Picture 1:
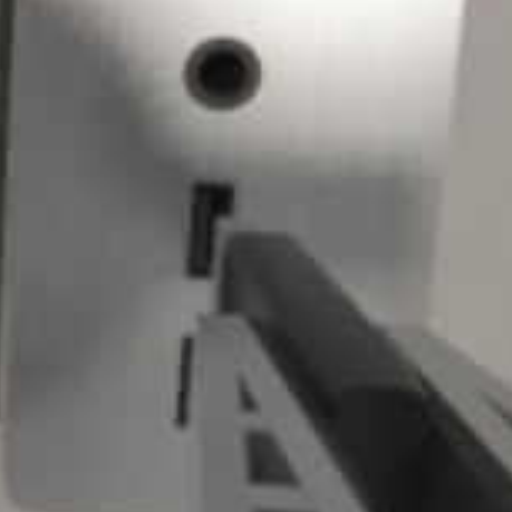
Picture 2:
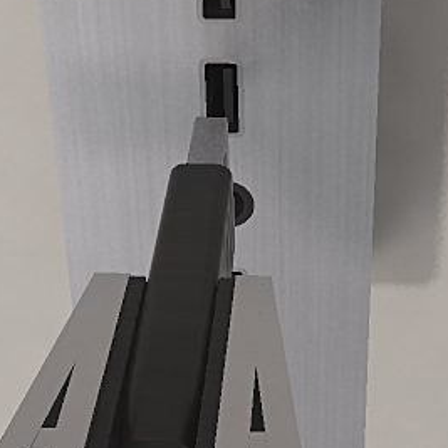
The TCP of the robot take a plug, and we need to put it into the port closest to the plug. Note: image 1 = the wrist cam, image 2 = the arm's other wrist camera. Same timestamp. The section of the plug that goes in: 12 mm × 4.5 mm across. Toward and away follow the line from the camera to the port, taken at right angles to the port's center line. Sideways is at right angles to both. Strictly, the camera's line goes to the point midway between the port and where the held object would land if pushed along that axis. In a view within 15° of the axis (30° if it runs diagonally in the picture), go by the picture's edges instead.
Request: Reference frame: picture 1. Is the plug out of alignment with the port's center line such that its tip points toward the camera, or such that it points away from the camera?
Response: Away
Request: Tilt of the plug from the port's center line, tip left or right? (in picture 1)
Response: Left
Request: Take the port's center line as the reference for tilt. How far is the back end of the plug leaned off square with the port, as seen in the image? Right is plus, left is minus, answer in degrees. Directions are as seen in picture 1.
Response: 1.5°
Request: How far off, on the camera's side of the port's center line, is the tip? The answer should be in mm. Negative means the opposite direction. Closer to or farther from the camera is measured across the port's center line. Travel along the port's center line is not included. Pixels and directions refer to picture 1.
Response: 0.0
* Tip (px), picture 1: [233, 269]
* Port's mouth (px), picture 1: [210, 231]
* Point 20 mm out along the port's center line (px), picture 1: [245, 290]
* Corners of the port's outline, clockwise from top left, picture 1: [193, 181], [235, 184], [227, 280], [186, 278]
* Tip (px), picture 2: [212, 151]
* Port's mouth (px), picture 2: [222, 98]
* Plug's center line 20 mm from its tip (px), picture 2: [196, 252]
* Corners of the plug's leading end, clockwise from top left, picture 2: [195, 115], [227, 116], [230, 185], [198, 184]
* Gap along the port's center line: 13.5 mm
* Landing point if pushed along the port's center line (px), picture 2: [222, 98]
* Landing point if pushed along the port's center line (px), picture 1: [210, 231]
